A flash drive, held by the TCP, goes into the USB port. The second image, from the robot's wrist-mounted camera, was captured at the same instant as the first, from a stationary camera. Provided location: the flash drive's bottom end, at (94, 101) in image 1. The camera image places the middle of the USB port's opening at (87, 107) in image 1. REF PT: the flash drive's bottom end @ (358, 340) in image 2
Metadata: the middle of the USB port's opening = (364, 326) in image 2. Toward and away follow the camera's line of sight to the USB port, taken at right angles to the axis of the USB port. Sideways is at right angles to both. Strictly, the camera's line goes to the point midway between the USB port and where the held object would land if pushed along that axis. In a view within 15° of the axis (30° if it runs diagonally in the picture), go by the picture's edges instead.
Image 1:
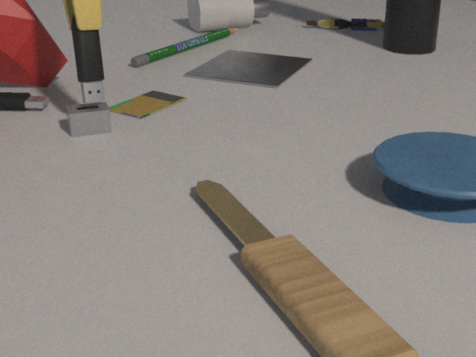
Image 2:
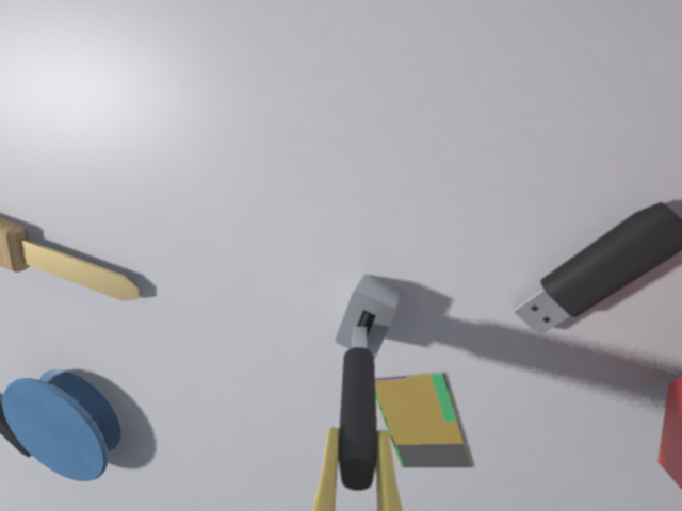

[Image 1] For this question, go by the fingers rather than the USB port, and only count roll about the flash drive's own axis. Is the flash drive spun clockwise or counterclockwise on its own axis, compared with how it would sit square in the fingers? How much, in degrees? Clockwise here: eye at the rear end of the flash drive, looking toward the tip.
0°
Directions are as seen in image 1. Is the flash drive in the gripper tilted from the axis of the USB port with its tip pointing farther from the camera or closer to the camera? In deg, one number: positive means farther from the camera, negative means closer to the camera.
-16
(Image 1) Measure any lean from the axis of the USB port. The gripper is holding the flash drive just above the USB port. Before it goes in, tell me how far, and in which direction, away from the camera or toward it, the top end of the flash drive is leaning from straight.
16 degrees, away from the camera
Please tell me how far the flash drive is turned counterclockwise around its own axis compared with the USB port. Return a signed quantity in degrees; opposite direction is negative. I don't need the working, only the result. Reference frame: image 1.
15
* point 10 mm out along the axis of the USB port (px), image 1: (86, 91)
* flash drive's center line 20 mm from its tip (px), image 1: (89, 67)
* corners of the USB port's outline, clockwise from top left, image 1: (76, 107), (97, 105), (99, 107), (77, 110)
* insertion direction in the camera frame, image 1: [0.00, 0.90, 0.43]
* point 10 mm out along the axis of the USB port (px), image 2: (356, 342)
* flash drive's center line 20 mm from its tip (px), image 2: (358, 383)
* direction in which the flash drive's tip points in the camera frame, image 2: [0.05, -0.46, 0.89]
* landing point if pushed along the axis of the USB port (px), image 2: (361, 335)
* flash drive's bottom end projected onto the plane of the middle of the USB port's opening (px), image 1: (94, 106)
